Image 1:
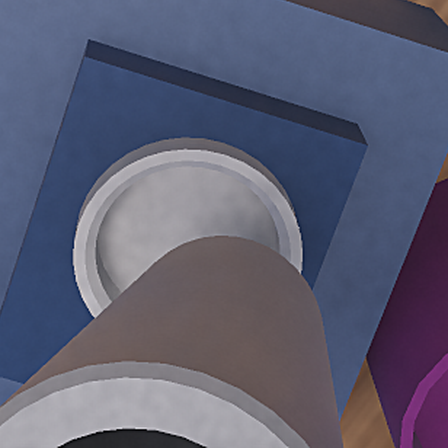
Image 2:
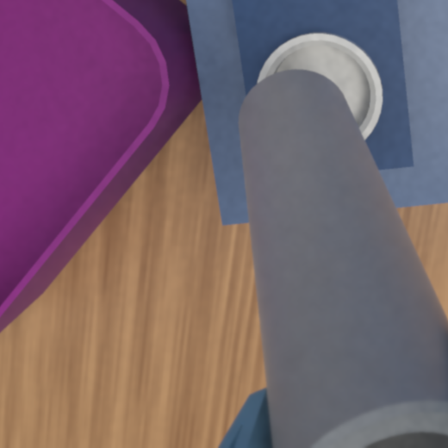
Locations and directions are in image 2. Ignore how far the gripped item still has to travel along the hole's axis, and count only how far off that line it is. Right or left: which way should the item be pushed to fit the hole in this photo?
It should be pushed to the right.
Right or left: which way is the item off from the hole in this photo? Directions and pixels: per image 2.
It's off to the left.
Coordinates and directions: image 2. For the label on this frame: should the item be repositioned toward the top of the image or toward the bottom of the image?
Top
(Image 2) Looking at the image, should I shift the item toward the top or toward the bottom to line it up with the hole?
Shift it toward the top of the image.
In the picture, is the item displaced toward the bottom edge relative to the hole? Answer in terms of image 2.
Yes
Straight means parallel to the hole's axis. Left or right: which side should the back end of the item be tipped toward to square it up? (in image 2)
Left
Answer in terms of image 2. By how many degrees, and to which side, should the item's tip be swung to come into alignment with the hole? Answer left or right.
13 degrees, right
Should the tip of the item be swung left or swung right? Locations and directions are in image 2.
It should be swung right.
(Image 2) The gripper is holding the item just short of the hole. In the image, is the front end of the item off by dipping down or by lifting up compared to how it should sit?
up
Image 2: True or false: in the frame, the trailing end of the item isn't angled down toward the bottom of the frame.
False
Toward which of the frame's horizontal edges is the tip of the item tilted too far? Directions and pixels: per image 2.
Toward the top edge
